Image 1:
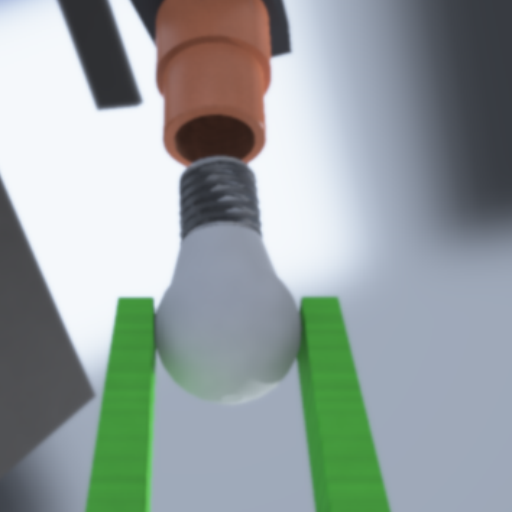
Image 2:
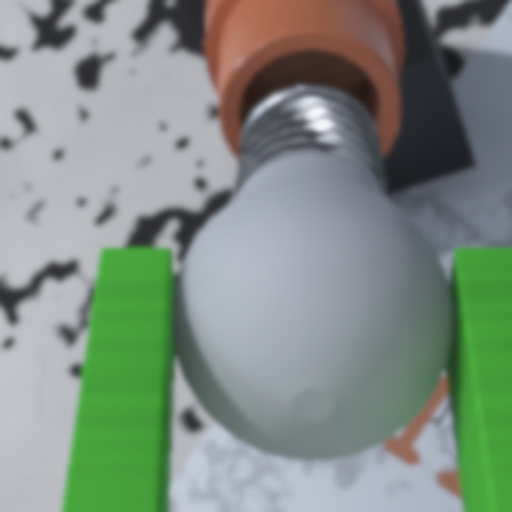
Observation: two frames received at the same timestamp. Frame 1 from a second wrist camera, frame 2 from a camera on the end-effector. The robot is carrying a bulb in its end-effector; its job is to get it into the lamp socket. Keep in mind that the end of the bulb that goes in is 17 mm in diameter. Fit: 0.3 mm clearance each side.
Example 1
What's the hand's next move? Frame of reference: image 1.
Tilt the bulb's back end 2° left, pivoting on its leading end. Shift the bulb 1 mm towards the camera. Then slide it straight in.
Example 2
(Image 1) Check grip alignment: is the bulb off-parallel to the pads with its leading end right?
No
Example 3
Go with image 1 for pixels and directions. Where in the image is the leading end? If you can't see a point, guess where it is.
[217, 179]
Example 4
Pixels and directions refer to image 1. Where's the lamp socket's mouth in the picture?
[214, 141]
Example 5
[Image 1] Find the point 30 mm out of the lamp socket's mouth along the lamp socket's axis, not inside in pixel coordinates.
[217, 261]
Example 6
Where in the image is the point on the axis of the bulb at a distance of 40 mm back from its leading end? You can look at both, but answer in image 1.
[228, 355]
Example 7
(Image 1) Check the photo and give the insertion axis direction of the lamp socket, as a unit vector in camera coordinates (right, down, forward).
[0.00, -0.86, 0.51]
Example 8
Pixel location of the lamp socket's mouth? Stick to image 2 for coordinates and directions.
[309, 114]
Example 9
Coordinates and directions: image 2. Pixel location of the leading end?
[309, 146]
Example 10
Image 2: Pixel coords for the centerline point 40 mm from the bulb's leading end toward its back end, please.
[311, 349]
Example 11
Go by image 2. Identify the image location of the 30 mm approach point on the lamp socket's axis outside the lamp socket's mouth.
[321, 244]
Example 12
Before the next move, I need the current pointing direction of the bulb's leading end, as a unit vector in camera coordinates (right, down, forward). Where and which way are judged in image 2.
[0.04, -0.50, 0.87]
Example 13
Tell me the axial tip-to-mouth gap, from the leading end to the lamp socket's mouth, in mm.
10 mm
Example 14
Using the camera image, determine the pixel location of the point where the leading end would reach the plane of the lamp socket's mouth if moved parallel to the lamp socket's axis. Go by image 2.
[306, 109]
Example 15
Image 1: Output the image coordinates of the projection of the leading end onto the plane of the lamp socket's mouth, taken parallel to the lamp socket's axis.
[216, 143]
